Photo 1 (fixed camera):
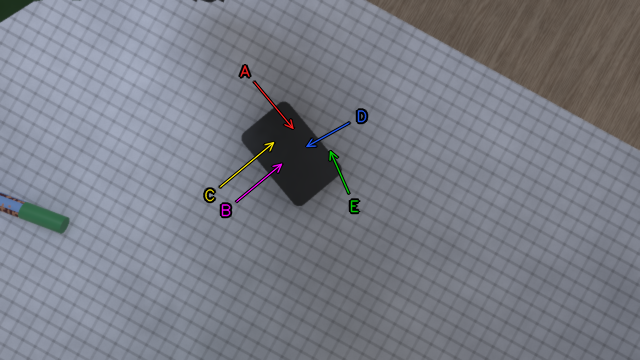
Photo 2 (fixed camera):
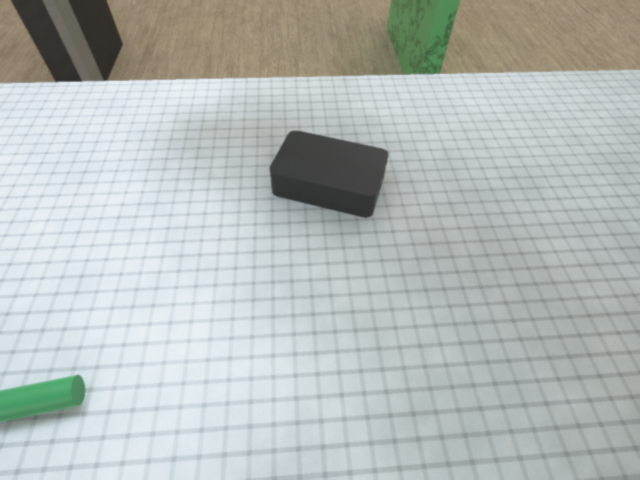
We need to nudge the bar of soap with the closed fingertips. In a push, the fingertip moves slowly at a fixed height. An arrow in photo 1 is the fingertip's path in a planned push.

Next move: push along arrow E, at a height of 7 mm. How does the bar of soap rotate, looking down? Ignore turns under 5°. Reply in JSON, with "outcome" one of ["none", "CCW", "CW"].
{"outcome": "CCW"}
